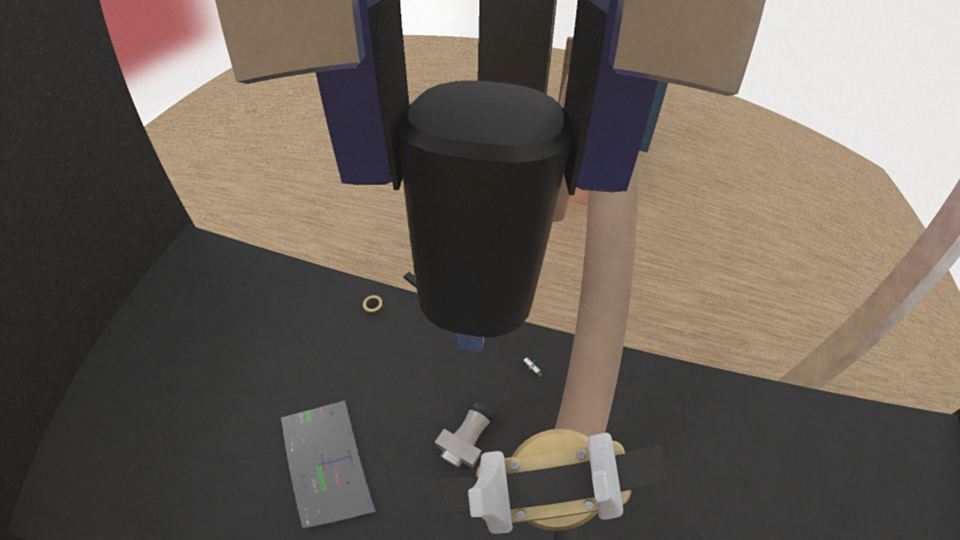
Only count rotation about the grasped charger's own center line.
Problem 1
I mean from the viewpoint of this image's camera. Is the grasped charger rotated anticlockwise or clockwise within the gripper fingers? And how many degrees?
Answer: clockwise, 8°

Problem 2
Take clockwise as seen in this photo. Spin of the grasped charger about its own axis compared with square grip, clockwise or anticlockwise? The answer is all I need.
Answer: clockwise

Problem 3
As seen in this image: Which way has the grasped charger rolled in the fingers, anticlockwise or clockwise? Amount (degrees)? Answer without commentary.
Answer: clockwise, 8°

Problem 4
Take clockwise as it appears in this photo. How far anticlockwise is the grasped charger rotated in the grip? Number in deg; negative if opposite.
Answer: -8
